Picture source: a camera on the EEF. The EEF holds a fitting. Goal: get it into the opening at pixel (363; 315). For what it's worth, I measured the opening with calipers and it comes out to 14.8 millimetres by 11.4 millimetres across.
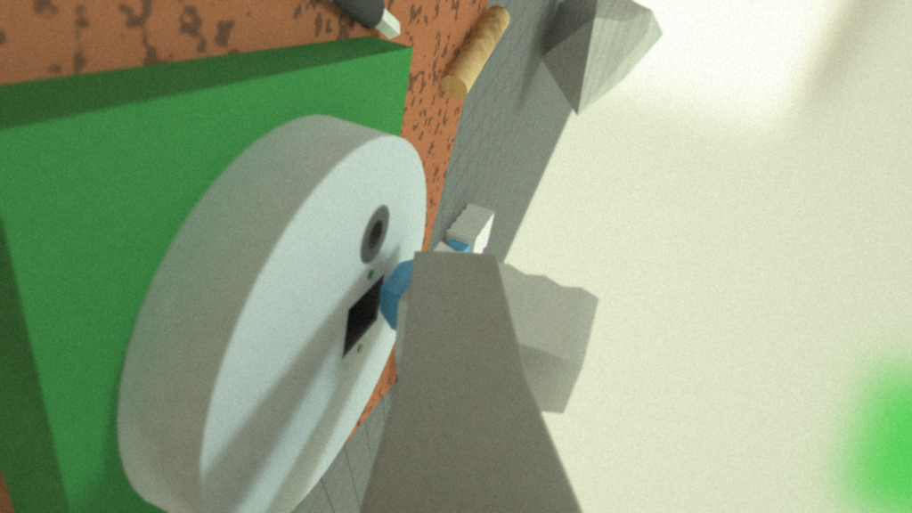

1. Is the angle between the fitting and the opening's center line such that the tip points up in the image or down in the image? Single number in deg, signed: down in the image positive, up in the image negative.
1
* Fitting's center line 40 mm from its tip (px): [571, 350]
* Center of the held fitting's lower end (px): [389, 286]
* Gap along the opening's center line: 2.1 mm
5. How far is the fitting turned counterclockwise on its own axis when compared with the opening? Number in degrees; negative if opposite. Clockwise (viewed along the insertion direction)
9
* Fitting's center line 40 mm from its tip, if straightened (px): [571, 353]
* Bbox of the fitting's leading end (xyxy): [379, 262, 399, 310]
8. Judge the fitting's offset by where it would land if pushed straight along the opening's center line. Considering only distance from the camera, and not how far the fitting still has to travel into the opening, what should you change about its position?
Move it closer to the camera
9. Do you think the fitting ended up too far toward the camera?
No
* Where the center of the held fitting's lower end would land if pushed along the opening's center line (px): [381, 283]
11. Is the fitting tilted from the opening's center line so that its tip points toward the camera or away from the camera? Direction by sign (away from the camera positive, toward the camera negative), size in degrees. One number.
1
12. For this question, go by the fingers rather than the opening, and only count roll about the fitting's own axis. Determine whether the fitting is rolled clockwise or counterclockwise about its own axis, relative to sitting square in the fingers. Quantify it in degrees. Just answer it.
Clockwise, 11°
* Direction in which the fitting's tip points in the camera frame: [-0.93, -0.31, 0.21]
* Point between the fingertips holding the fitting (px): [450, 284]
